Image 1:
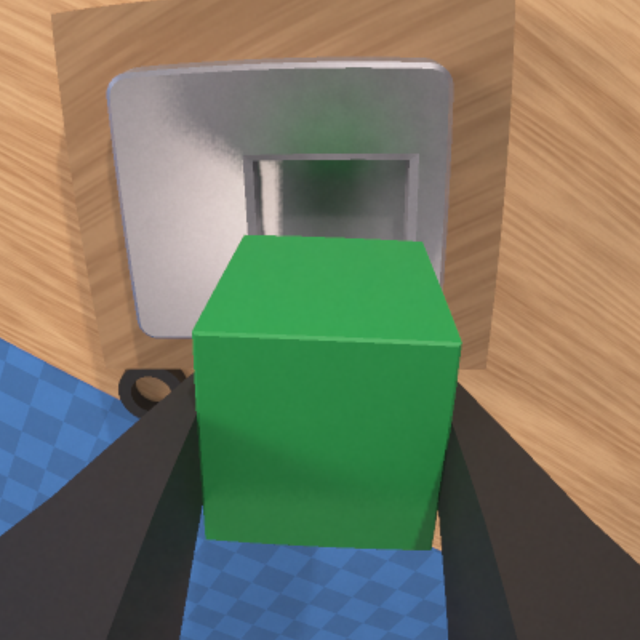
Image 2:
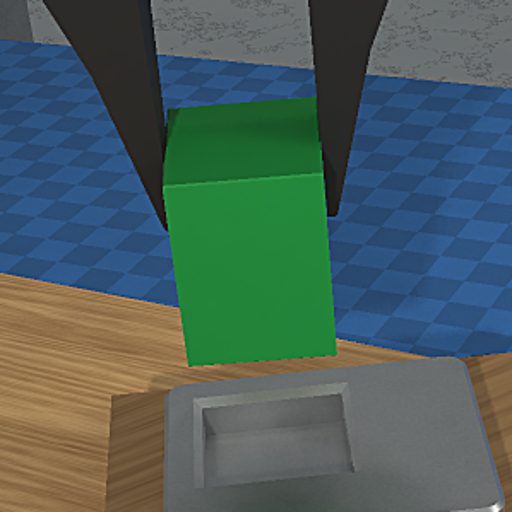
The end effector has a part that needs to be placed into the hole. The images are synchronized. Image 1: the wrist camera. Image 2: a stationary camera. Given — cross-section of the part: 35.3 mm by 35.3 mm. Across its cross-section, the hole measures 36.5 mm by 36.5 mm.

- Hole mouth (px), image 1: (331, 235)
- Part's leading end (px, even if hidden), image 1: (330, 319)
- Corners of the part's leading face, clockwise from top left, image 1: (246, 236), (420, 243), (406, 396), (248, 390)
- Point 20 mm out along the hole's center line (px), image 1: (330, 268)
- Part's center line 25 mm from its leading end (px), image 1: (327, 373)
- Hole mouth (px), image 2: (274, 433)
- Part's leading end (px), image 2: (261, 318)
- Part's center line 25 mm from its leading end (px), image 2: (252, 233)
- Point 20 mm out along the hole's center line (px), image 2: (266, 365)
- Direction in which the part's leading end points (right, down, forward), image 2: [0.09, 0.79, 0.61]
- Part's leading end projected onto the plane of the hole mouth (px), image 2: (273, 416)
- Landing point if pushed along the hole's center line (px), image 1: (331, 264)

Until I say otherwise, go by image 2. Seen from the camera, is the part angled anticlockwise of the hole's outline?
No

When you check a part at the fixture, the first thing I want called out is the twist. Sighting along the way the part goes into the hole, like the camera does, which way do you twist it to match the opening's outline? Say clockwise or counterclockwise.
counterclockwise

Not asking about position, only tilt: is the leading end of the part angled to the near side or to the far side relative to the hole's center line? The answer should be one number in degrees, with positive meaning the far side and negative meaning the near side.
6

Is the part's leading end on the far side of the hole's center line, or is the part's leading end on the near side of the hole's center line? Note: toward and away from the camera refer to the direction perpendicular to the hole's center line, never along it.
Far side

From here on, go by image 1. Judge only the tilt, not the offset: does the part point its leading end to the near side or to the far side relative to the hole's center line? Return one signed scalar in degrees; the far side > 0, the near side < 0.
6

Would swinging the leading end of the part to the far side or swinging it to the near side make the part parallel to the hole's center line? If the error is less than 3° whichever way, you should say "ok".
Near side
